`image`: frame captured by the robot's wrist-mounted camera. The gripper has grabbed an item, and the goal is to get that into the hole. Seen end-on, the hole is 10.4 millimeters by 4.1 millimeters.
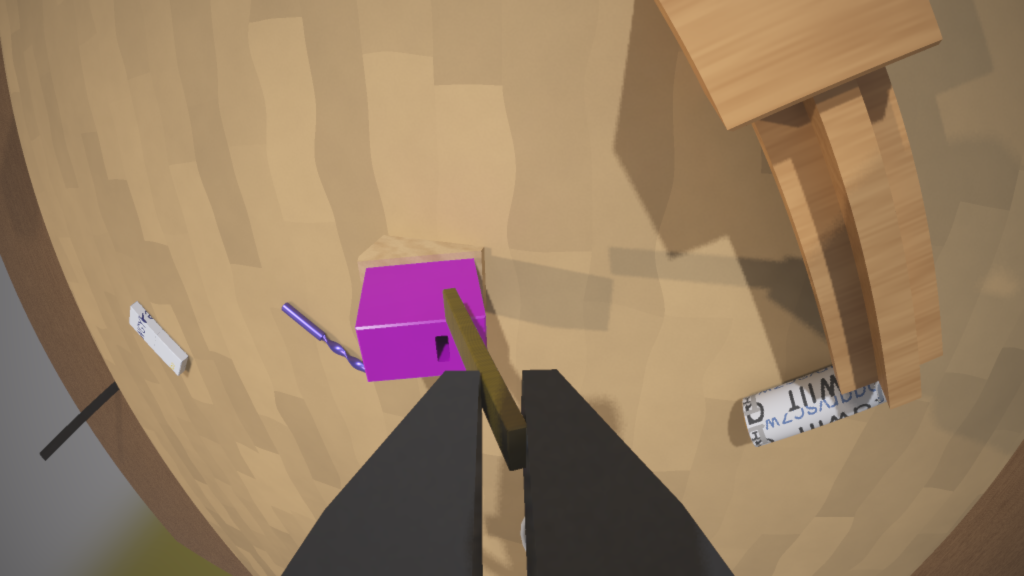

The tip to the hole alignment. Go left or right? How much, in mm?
3.5 mm left
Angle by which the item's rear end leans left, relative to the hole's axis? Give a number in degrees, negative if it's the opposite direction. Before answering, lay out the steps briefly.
Tip at (450,304)
50 mm back along its center line: (495,402)
If it were straight, that would be at (465,433)
The difference has a component of 32.4 px right
At about 4.89 px/mm, that's 32.4 / 4.89 = 6.6 mm
Its rear end leans asin(6.6 / 50) = 8° that way, so its tip points left
=> -8
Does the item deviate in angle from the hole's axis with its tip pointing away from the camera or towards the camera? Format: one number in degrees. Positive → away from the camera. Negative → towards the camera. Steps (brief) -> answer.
Tip at (450,304)
50 mm back along its center line: (495,402)
If it were straight, that would be at (465,433)
The difference has a component of 24.6 px towards the camera
At about 3.37 px/mm, that's 24.6 / 3.37 = 7.3 mm
Its rear end leans asin(7.3 / 50) = 8° that way, so its tip points away from the camera
=> +8
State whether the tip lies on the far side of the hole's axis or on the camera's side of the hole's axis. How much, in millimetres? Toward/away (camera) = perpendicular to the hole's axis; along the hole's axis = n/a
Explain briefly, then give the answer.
Tip at (450,304), hole at (442,349)
Gap along the axis ≈ 3.0 mm
Pushed straight in, it lands at (449,298)
Its miss has a component of 49.2 px towards the camera
Scale that way ≈ 2.7 px/mm
Offset = 49.2 / 2.7 = 18.2 mm
=> 18.2 mm to the camera's side
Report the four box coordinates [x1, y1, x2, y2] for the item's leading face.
[442, 287, 458, 321]
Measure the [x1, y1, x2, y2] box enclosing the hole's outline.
[434, 335, 450, 362]
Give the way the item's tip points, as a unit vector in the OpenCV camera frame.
[-0.29, -0.36, 0.89]
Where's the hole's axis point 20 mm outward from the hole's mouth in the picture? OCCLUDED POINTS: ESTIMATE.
(446,392)
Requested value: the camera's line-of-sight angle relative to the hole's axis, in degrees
38
